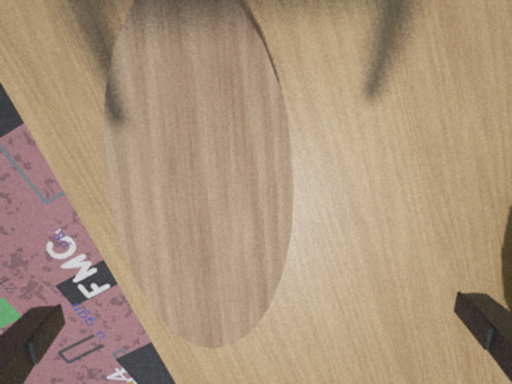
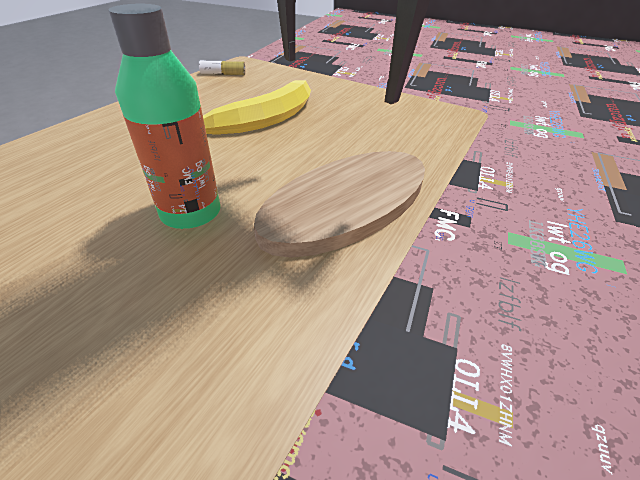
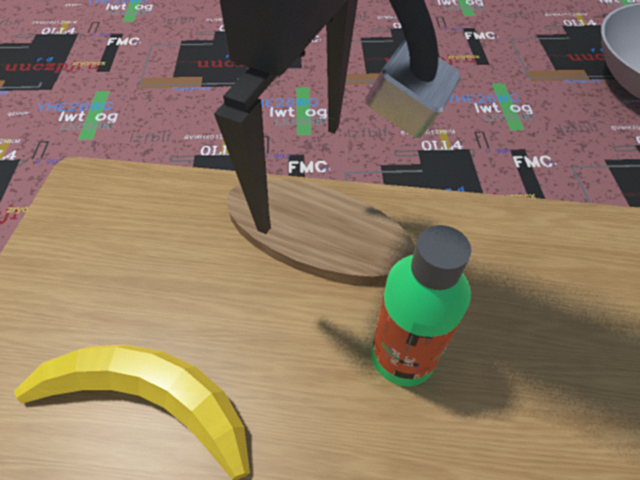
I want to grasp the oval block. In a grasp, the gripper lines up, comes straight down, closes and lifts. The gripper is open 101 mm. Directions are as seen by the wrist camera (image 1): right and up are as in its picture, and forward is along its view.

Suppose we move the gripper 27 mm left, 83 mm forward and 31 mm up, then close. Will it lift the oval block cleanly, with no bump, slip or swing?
Yes

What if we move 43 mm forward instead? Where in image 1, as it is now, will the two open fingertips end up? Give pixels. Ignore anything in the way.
(121, 276) and (393, 268)
